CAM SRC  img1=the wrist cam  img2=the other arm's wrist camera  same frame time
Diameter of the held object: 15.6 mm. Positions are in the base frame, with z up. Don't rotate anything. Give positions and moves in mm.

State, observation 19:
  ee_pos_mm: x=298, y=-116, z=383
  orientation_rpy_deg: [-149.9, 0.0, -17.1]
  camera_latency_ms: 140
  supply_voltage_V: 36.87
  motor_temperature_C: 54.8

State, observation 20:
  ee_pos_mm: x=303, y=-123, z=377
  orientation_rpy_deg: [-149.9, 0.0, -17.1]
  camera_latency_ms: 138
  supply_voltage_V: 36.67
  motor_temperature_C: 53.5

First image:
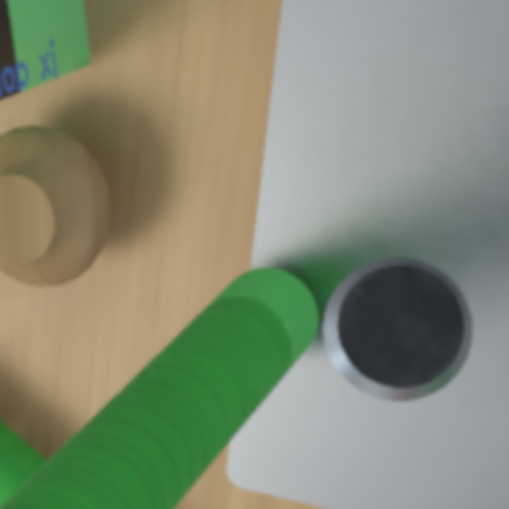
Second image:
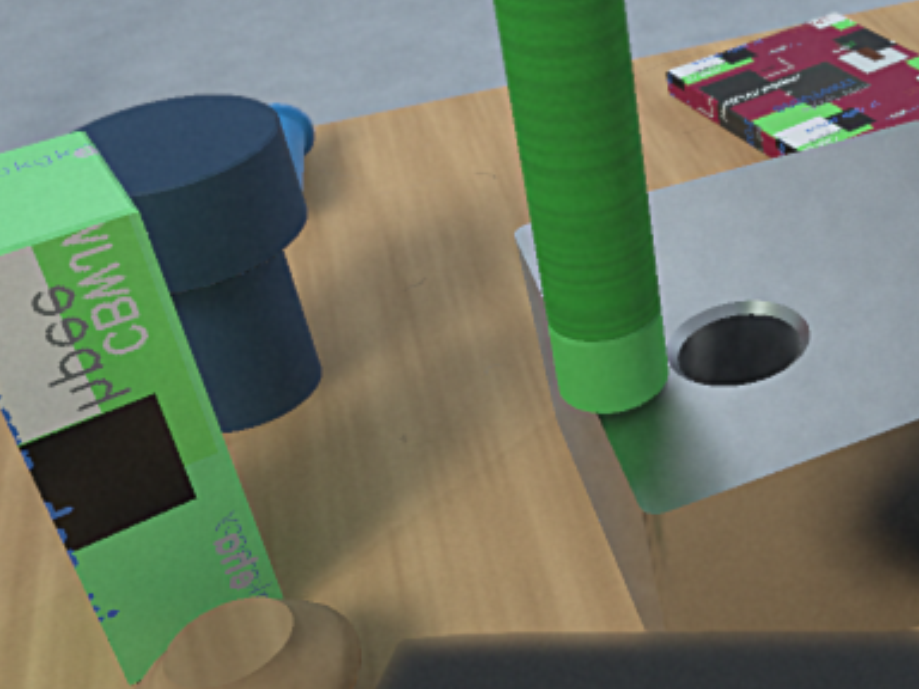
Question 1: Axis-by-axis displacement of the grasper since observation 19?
x=5, y=-7, z=-6

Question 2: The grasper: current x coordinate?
303

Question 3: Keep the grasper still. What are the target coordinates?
x=303, y=-123, z=377
